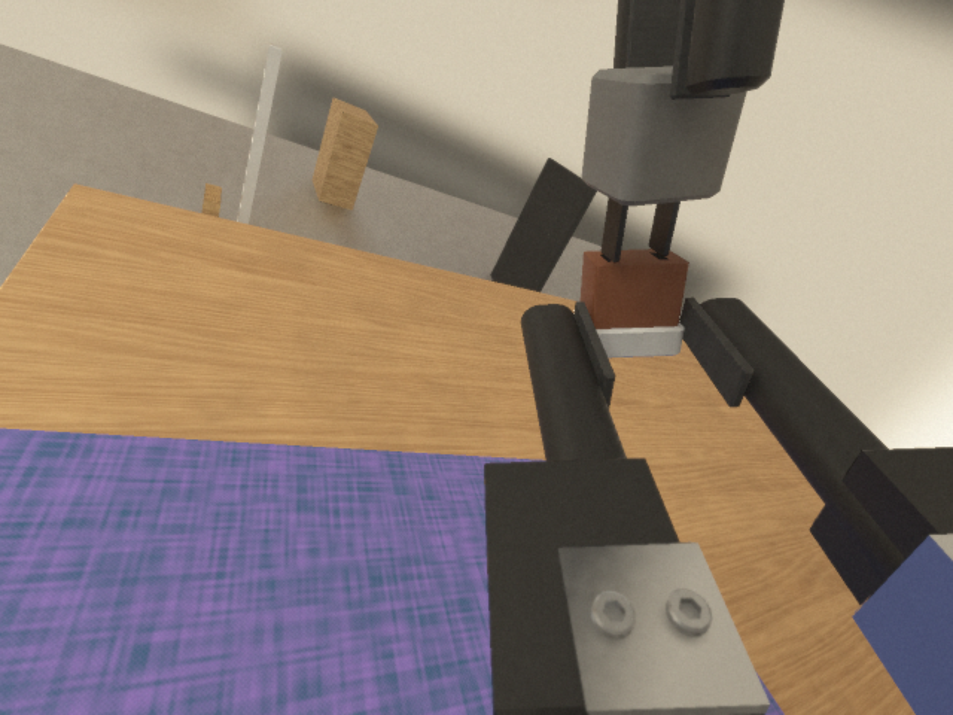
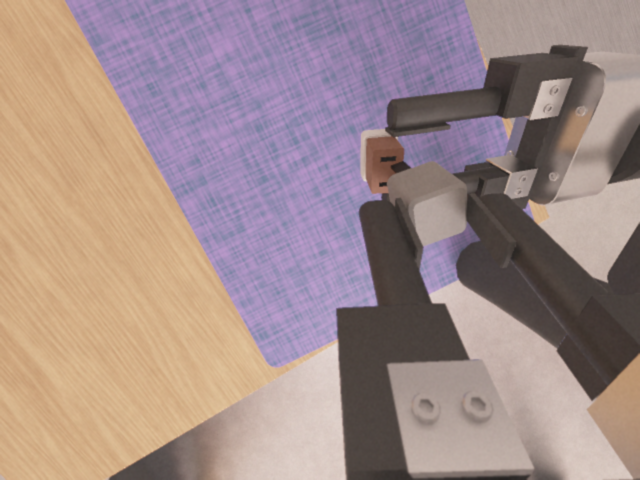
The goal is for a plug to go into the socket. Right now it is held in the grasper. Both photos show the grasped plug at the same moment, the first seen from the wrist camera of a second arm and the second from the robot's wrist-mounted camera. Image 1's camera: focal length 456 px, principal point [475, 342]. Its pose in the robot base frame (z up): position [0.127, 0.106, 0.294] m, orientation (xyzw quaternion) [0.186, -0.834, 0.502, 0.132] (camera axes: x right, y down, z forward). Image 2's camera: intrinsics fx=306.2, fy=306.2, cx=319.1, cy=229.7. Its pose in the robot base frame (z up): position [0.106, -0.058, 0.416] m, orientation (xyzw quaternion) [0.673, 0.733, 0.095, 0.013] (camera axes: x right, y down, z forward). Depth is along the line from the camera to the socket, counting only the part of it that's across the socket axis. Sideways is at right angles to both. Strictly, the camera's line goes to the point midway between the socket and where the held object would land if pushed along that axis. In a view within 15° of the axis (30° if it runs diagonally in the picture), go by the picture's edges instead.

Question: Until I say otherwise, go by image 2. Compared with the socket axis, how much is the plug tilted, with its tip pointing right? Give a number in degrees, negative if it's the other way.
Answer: -7
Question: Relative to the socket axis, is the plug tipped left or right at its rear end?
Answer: Right
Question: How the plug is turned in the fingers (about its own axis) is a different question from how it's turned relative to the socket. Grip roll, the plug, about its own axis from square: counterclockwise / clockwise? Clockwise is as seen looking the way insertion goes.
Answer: Counterclockwise
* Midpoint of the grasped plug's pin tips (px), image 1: [634, 255]
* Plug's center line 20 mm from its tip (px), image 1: [649, 167]
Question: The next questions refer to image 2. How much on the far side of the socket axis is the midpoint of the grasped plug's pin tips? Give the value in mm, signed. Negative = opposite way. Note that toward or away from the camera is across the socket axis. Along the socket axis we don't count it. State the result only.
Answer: 4
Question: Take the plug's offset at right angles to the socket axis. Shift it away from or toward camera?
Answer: Toward
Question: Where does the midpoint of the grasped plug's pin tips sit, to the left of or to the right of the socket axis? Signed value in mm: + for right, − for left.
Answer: 3
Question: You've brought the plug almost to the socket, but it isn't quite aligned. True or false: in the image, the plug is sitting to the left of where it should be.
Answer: False
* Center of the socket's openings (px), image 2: [387, 171]
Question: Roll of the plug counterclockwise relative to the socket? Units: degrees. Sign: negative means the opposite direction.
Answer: 13
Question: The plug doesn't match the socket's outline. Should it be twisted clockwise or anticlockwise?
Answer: clockwise
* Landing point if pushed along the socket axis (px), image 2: [397, 174]
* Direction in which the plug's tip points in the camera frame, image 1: [0.02, 0.83, 0.55]
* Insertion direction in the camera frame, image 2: [-0.06, -0.58, 0.81]
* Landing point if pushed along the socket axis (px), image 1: [633, 262]
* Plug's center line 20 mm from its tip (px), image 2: [418, 196]
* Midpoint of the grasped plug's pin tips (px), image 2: [398, 176]
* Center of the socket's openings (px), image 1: [633, 256]
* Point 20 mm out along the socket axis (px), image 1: [643, 171]
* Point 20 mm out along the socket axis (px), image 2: [398, 192]
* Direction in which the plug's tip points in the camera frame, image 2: [-0.20, -0.55, 0.81]
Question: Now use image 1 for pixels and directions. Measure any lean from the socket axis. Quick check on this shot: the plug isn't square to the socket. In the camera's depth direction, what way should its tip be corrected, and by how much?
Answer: Toward the camera, 8°
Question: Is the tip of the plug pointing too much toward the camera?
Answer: No
